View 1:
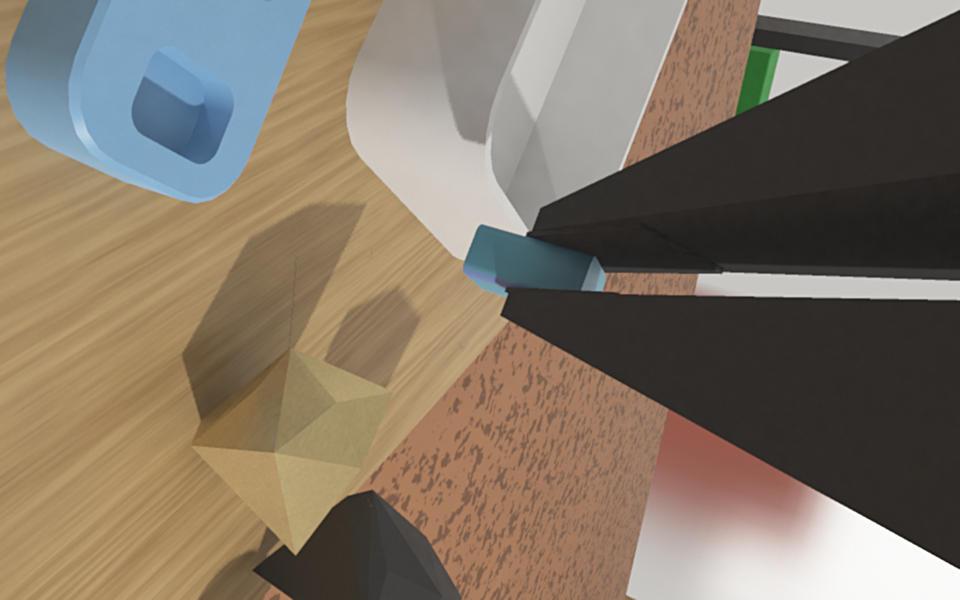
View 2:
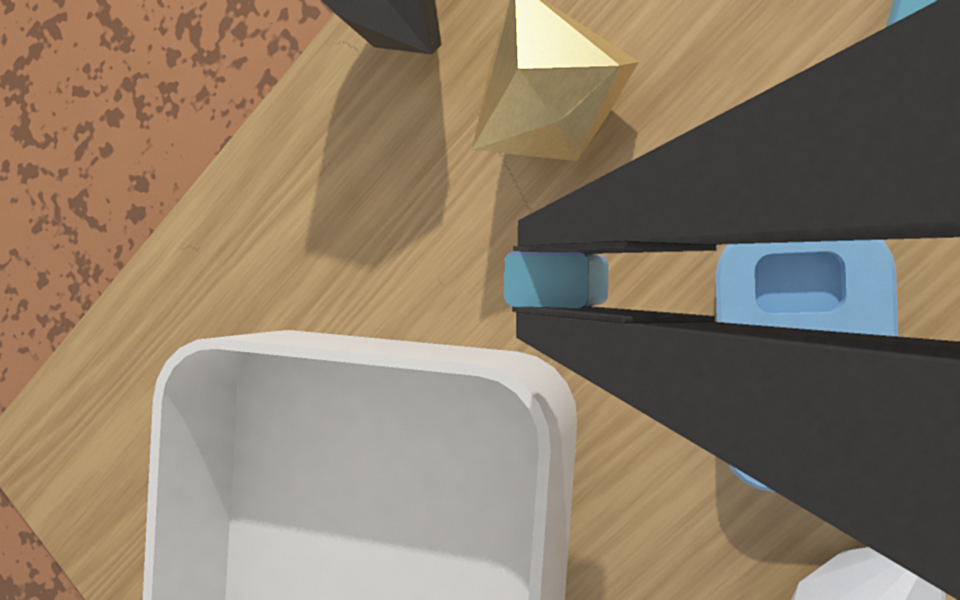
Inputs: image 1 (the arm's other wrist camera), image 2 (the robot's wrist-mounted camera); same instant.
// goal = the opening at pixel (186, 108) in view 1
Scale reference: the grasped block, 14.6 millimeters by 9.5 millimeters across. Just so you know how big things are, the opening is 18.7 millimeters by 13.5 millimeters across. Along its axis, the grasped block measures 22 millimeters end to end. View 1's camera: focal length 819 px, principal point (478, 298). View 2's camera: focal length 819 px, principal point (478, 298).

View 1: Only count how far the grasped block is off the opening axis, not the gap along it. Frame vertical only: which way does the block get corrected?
Toward the top
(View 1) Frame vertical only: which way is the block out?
Toward the bottom
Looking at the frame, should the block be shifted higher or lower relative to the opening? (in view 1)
Higher
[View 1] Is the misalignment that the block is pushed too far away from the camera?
Yes
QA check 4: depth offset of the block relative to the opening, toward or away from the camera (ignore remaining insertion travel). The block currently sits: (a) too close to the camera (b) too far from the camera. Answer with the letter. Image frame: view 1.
b
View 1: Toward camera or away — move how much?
44 mm toward the camera.
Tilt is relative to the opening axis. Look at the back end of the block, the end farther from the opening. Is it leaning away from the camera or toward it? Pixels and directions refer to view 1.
Away
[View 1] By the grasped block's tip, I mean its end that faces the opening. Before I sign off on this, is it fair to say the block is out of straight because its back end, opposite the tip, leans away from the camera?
Yes
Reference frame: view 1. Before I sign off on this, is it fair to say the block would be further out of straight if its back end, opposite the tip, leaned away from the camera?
Yes
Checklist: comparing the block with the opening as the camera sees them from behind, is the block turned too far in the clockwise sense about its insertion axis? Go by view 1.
Yes
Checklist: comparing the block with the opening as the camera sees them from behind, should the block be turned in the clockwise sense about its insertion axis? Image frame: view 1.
No
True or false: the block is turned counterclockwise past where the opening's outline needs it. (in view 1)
False
